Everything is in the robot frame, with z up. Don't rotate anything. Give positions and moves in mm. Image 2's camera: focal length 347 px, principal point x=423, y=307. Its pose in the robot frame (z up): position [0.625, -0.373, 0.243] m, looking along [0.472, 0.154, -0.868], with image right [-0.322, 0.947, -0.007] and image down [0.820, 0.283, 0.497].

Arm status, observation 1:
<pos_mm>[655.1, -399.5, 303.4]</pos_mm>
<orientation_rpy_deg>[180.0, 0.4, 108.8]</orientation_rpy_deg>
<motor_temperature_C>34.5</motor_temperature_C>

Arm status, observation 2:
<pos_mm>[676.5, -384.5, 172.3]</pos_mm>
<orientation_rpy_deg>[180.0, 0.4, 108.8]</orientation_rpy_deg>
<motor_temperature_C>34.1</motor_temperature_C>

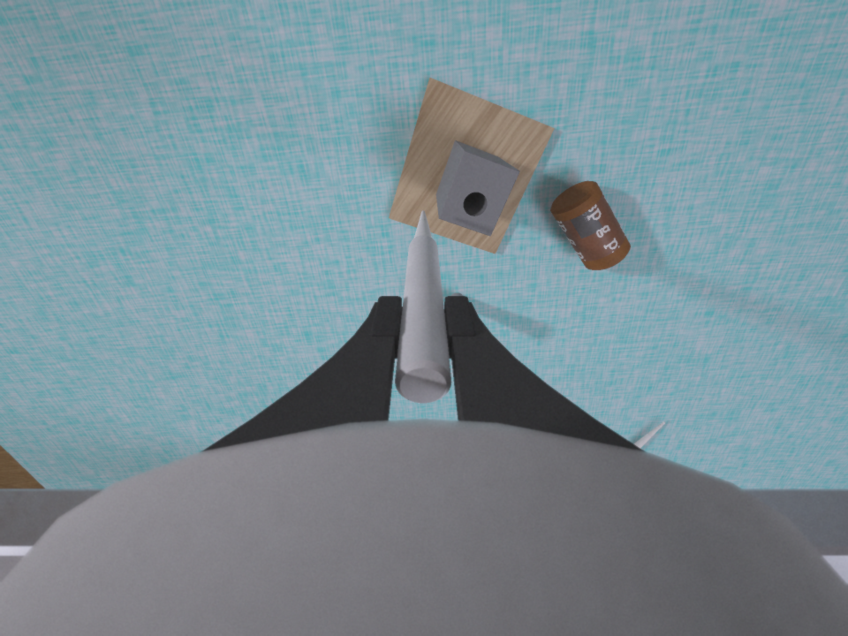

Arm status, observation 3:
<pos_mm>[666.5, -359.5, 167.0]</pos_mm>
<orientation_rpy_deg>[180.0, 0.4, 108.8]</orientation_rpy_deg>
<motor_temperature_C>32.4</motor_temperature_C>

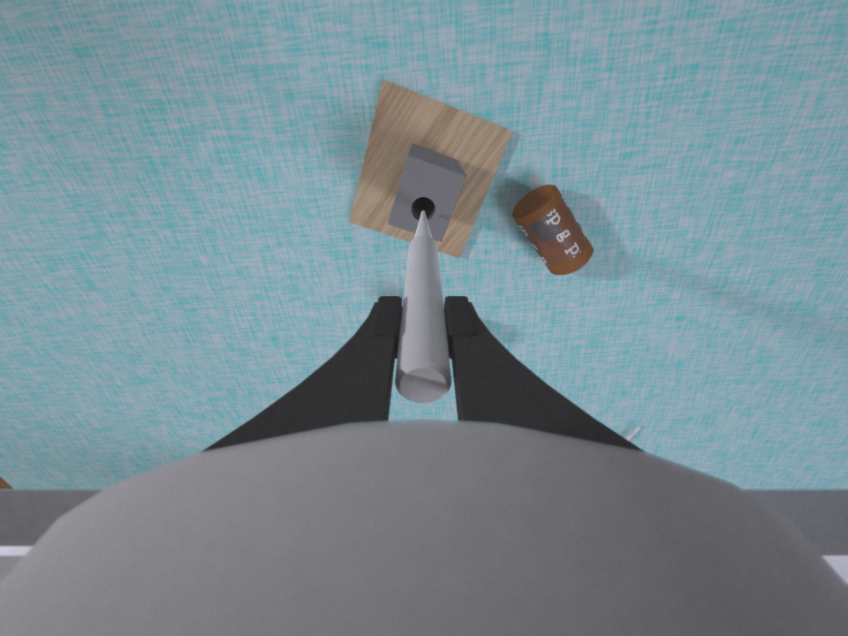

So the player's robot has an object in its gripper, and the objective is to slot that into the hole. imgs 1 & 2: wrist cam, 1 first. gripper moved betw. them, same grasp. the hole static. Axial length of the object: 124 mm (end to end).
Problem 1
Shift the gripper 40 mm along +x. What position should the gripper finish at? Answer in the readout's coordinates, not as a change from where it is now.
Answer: [706.5, -359.5, 167.0]

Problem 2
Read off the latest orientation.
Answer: [180.0, 0.4, 108.8]

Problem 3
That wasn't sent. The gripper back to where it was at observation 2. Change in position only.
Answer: [10.0, -25.0, 5.3]

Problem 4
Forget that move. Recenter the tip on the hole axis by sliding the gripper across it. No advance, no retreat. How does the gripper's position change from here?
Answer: [0.0, 0.0, 0.0]
